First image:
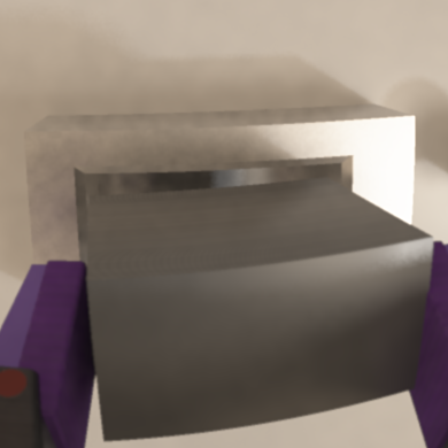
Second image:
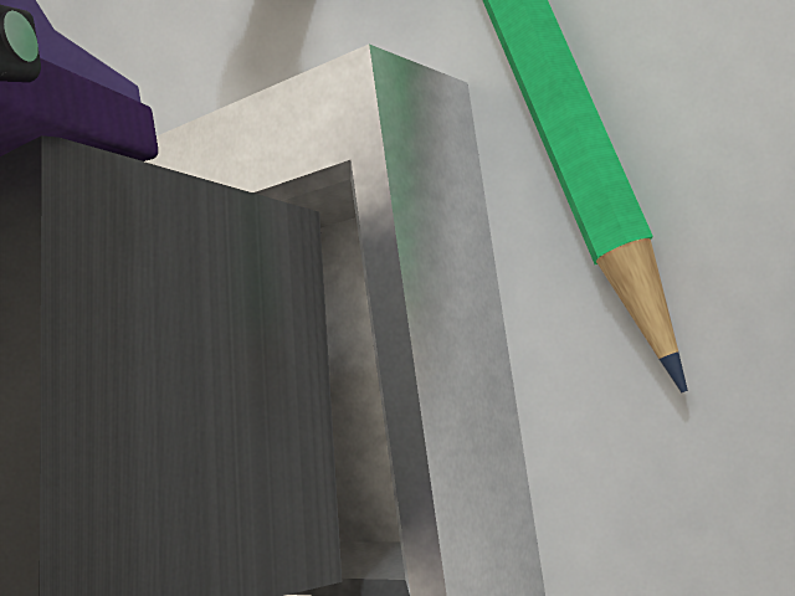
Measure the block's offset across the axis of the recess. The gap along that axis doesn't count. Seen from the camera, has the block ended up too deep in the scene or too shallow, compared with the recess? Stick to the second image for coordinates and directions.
Too deep
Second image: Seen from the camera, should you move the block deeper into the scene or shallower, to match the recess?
Shallower
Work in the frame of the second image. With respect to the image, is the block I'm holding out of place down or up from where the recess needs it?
down
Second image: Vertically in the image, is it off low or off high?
Low
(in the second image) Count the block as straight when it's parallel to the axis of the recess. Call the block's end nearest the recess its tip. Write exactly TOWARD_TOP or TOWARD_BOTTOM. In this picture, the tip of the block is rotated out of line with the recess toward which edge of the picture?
TOWARD_BOTTOM
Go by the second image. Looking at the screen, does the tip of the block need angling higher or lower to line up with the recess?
Higher
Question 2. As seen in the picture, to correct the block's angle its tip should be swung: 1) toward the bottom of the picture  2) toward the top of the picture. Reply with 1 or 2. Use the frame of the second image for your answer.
2
